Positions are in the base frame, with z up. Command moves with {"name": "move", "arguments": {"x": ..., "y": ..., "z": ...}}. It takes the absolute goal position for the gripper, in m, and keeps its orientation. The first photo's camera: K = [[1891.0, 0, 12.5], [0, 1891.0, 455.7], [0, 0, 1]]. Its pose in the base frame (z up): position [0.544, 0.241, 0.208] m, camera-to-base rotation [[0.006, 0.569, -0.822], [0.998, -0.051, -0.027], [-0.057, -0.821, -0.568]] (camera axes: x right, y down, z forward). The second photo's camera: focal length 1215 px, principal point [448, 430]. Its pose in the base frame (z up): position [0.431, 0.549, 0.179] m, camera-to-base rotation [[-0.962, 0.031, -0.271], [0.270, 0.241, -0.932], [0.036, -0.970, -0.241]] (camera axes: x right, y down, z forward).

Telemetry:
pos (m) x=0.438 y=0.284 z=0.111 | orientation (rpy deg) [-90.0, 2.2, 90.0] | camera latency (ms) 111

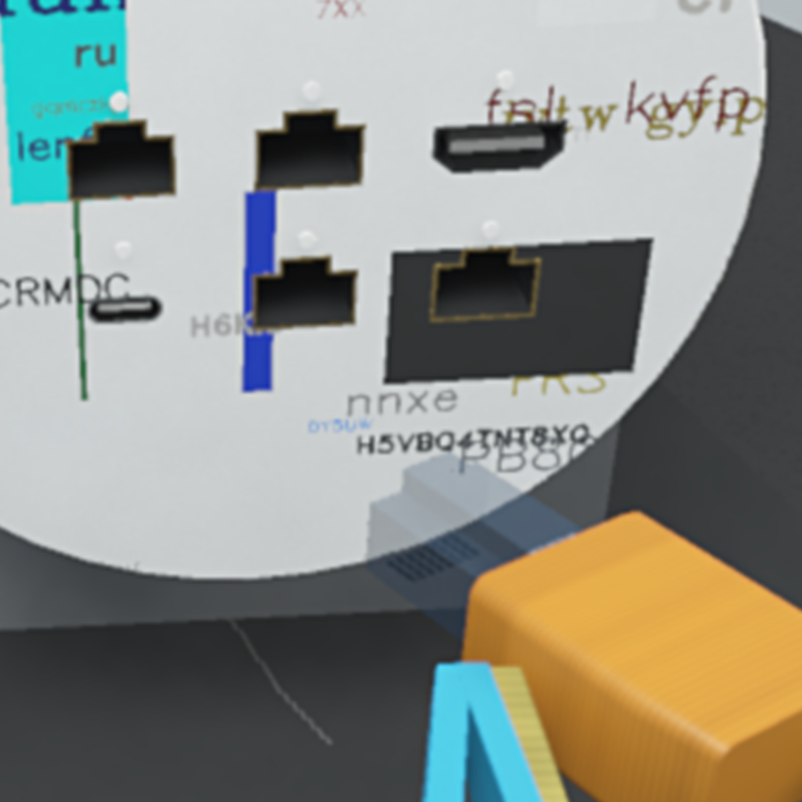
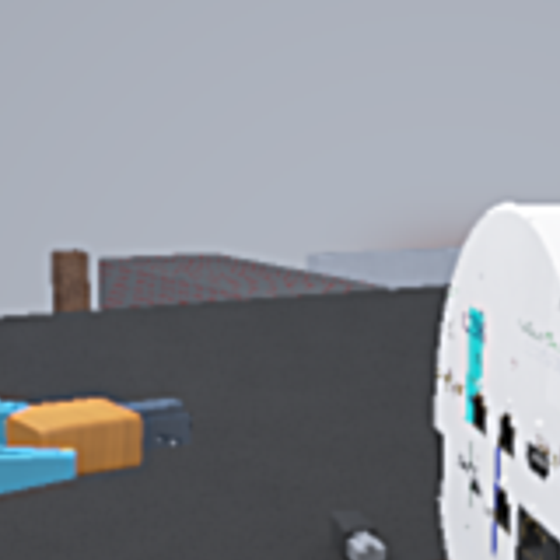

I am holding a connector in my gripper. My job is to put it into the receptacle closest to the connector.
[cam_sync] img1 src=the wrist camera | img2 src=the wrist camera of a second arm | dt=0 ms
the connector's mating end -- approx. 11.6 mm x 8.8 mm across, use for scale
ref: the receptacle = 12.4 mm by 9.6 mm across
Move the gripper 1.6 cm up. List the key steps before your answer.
Now at x=0.438 y=0.284 z=0.111
Move by x=0.000 y=0.000 z=0.016
x: 0.438 + 0.000 = 0.438
y: 0.284 + 0.000 = 0.284
z: 0.111 + 0.016 = 0.127
Answer: {"name": "move", "arguments": {"x": 0.438, "y": 0.284, "z": 0.127}}
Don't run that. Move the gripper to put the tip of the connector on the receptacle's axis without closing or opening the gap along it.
{"name": "move", "arguments": {"x": 0.438, "y": 0.286, "z": 0.105}}
